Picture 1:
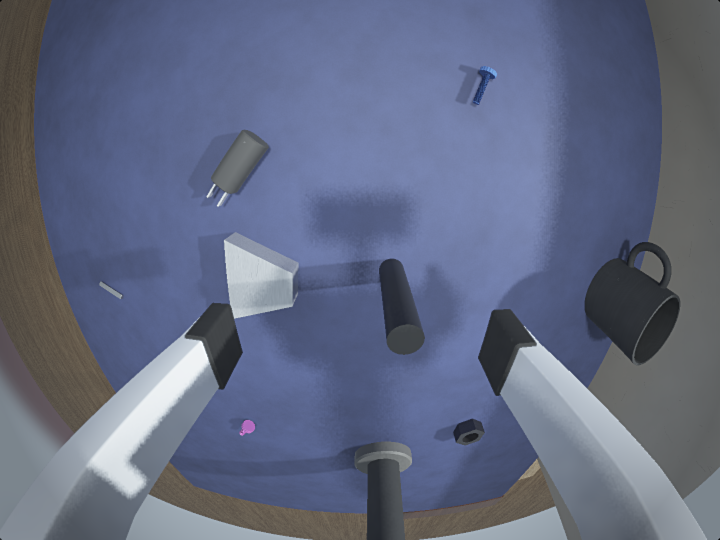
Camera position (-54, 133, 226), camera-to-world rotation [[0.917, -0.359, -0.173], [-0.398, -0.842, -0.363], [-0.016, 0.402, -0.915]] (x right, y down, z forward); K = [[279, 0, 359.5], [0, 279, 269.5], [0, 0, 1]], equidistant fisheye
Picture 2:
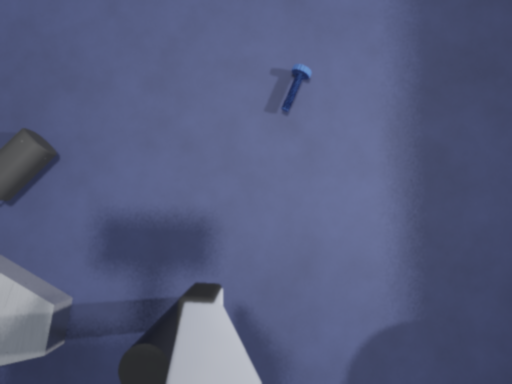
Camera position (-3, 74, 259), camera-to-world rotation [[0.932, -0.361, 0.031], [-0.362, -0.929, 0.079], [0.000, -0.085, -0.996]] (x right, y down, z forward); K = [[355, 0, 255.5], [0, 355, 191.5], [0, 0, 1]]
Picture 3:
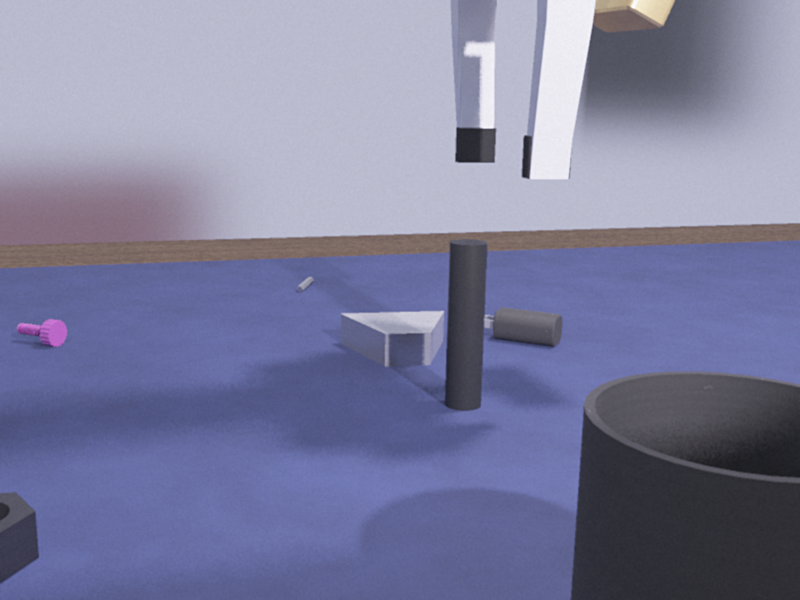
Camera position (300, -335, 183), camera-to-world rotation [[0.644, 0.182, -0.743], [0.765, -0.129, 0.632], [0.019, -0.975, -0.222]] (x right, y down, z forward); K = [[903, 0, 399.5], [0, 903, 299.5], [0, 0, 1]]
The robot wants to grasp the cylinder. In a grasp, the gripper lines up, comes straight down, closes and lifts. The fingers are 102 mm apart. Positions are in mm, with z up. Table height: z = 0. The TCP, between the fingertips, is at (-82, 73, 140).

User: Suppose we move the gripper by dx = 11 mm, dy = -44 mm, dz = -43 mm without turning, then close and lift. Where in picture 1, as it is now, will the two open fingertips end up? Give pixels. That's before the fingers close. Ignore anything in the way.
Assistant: (321, 338) and (486, 338)

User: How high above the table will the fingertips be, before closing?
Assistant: 97 mm

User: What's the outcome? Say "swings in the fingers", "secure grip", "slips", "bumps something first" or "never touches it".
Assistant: secure grip

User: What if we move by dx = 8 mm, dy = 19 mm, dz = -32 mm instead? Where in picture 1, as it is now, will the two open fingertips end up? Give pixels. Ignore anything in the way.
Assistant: (254, 254) and (467, 259)

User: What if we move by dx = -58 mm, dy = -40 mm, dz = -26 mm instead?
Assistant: (222, 377) and (383, 390)
